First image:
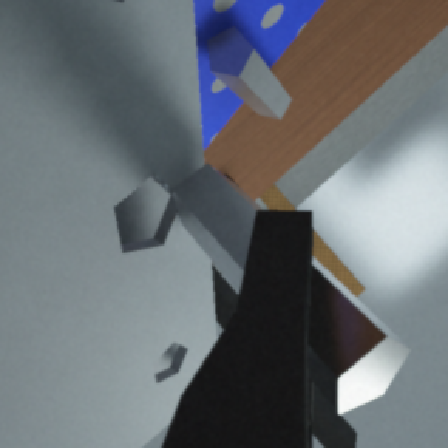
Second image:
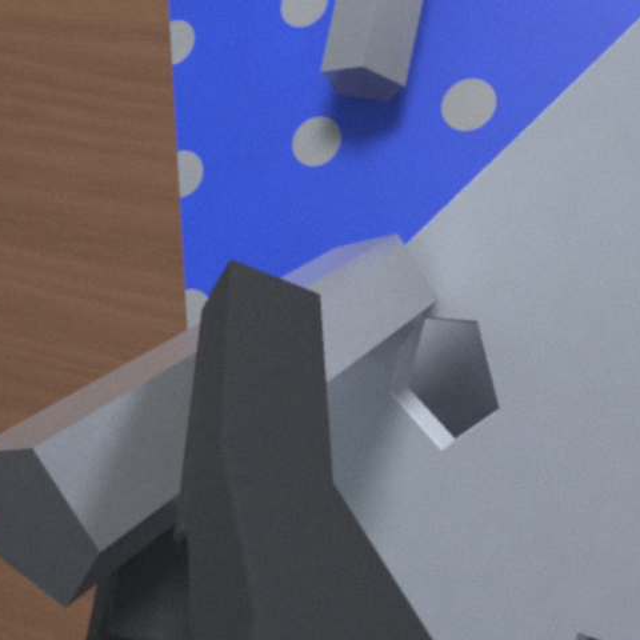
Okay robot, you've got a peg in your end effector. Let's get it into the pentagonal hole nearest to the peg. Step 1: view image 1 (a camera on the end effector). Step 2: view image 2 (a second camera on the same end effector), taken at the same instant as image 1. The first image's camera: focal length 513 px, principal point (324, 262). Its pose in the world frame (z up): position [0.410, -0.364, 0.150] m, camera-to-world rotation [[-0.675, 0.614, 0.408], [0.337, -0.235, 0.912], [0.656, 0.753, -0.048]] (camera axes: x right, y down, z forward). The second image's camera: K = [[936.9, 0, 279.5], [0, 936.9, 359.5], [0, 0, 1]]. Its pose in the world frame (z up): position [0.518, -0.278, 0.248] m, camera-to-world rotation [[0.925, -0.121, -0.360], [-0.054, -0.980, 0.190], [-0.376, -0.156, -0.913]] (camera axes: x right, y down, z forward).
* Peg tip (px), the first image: (203, 196)
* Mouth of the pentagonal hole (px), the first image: (148, 216)
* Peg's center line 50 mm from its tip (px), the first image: (303, 301)
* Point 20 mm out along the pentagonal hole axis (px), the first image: (203, 245)
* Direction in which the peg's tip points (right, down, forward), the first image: [-0.58, -0.55, 0.60]
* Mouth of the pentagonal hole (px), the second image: (441, 378)
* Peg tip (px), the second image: (380, 289)
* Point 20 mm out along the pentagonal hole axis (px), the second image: (351, 397)
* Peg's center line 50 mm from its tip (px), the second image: (180, 422)
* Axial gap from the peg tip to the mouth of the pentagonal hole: 2.9 mm
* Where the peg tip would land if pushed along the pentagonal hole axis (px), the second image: (393, 288)
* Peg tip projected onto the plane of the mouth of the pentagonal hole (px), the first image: (196, 192)
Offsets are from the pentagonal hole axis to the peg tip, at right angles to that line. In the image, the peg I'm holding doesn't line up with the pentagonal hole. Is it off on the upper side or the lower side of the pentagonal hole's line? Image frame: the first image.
upper
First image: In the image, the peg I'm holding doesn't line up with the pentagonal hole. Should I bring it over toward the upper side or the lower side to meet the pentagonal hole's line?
lower
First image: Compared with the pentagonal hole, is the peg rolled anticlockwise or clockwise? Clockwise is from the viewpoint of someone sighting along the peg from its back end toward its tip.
Anticlockwise
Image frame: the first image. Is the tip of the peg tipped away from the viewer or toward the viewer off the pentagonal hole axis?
Away
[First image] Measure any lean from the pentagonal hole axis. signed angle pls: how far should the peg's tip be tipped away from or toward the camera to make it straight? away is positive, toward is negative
-13°
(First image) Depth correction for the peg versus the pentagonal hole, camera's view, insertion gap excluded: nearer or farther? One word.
nearer
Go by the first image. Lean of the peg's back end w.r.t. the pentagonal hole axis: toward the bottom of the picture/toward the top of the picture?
Down
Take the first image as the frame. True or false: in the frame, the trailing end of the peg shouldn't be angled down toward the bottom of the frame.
True
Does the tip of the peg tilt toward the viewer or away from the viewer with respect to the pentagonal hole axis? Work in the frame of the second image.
Away
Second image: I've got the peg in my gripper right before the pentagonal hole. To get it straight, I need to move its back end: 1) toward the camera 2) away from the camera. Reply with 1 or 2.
2
